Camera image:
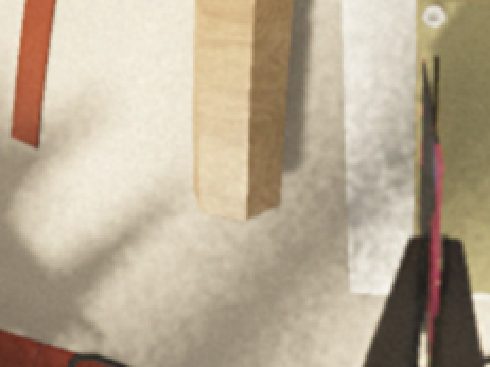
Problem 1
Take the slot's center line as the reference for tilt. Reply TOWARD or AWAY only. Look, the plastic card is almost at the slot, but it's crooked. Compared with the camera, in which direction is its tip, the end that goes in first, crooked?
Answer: AWAY
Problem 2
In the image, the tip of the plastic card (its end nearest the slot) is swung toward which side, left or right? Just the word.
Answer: left
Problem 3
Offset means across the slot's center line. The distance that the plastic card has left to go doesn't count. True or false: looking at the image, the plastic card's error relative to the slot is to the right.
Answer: False
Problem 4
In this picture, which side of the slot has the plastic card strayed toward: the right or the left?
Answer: It has strayed toward the left.
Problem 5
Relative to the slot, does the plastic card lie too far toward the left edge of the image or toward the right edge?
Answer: It lies too far toward the left edge.
